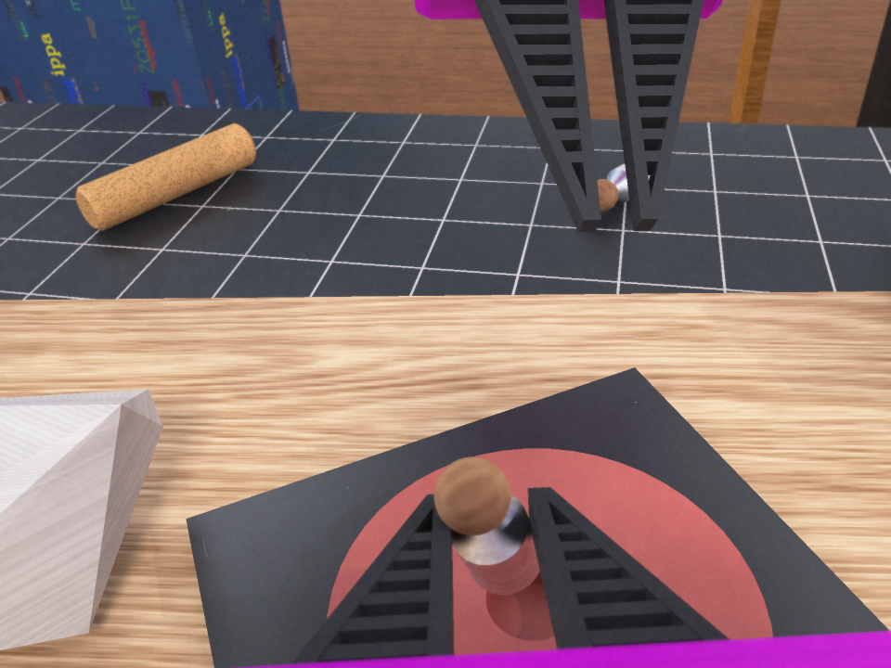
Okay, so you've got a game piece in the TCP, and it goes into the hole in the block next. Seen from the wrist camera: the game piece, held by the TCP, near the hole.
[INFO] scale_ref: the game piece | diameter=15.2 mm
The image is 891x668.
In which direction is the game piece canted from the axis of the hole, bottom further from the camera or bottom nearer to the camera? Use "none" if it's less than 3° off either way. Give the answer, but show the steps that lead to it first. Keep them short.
Bottom at (506, 559)
30 mm back along its center line: (467, 486)
If it were straight, that would be at (504, 455)
The difference has a component of 26.3 px nearer to the camera
At about 4.26 px/mm, that's 26.3 / 4.26 = 6.2 mm
Its back end leans asin(6.2 / 30) = 12° that way, so its bottom points further from the camera
Answer: Further
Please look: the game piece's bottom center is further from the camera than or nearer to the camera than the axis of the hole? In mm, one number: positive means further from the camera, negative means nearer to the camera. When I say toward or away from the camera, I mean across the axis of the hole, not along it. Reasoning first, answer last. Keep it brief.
Bottom at (506, 559), hole at (531, 599)
Gap along the axis ≈ 16.5 mm
Pushed straight in, it lands at (507, 606)
Its miss has a component of 8.0 px nearer to the camera
Scale that way ≈ 4.1 px/mm
Offset = 8.0 / 4.1 = 2.0 mm
Answer: -2.0
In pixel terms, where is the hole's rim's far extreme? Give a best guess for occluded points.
(530, 561)
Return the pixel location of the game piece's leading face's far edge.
(504, 526)
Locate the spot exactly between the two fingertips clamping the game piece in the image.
(489, 507)
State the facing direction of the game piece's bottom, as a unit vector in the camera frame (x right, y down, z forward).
[0.28, 0.63, 0.73]
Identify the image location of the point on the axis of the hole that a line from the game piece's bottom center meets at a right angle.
(531, 551)
